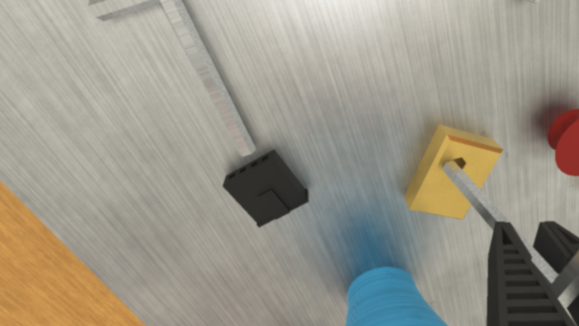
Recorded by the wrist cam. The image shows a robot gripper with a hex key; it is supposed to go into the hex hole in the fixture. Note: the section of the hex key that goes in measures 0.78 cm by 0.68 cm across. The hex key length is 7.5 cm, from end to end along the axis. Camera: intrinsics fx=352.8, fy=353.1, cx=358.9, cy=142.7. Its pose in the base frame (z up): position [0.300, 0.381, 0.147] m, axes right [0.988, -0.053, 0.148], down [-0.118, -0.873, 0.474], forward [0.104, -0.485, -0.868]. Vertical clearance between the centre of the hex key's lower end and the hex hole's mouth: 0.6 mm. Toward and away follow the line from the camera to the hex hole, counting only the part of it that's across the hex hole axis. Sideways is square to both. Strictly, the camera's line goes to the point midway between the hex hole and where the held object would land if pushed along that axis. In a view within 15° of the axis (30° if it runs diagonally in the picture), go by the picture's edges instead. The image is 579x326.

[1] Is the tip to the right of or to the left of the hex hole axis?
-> Left

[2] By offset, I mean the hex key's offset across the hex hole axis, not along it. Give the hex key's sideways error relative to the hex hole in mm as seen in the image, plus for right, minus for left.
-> -3.7 mm
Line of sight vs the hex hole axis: 40°
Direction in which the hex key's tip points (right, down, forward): [-0.28, -0.50, 0.82]
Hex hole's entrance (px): [457, 165]
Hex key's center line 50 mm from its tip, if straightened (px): [501, 241]

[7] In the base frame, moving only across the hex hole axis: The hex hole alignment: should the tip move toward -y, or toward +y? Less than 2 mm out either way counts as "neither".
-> neither

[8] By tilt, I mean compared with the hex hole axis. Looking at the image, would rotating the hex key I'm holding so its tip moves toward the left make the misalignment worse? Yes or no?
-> Yes

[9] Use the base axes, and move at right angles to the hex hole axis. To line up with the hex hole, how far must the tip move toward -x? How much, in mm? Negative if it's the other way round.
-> -4.5

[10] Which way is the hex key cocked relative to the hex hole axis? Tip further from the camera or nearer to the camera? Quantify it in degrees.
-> Nearer, 7°

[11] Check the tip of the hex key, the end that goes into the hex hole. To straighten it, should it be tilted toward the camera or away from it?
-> Away from it

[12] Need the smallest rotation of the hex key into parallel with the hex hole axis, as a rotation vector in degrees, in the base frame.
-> [-3, -8, 0]
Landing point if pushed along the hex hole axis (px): [448, 165]

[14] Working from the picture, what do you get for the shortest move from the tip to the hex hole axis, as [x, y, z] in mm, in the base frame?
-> [4.5, -0.2, 0.0]
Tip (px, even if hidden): [449, 166]
